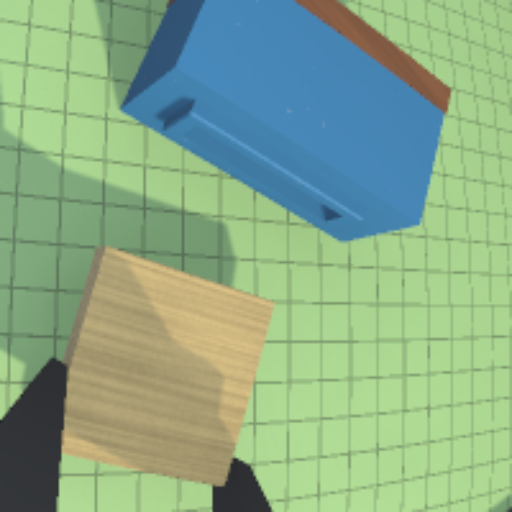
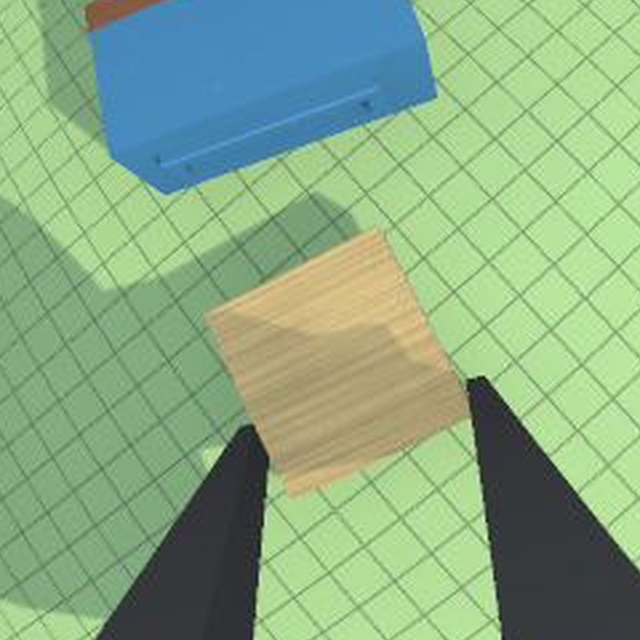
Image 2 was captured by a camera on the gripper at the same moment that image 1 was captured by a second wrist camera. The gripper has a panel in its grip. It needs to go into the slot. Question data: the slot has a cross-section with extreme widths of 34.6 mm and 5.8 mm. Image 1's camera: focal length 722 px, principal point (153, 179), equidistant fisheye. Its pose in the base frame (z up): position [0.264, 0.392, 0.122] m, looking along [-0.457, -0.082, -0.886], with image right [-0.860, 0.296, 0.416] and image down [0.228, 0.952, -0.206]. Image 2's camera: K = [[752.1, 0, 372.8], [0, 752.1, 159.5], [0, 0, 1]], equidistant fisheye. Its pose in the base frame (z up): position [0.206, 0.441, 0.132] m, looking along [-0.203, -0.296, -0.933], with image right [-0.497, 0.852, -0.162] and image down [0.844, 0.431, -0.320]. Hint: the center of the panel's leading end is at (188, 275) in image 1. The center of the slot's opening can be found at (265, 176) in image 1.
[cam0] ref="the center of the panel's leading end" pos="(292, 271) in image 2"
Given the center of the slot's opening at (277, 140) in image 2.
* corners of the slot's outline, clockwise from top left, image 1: (180, 134), (196, 125), (343, 216), (324, 221)
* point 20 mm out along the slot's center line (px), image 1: (230, 274)
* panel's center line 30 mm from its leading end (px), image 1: (142, 437)
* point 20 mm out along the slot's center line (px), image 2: (307, 245)
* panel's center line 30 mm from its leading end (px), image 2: (368, 428)
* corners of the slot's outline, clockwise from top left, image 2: (181, 167), (367, 100), (372, 113), (194, 177)
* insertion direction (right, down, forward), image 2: [-0.29, -0.89, 0.36]
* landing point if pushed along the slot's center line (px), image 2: (261, 159)
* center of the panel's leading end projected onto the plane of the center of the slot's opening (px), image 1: (228, 170)
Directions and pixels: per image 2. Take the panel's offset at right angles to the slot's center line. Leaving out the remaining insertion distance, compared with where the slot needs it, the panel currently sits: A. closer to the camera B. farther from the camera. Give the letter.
B
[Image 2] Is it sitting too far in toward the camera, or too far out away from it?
Too far out away from it
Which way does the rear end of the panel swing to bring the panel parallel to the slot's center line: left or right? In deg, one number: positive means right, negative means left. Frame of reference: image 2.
-9
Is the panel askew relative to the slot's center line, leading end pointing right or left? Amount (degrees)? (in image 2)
left, 9°
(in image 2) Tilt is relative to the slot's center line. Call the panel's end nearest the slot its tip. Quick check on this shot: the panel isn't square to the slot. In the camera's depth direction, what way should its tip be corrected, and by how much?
Away from the camera, 4°
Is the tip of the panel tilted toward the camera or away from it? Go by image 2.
toward
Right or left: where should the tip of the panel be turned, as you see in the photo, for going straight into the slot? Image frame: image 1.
right
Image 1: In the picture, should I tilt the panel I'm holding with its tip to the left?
No
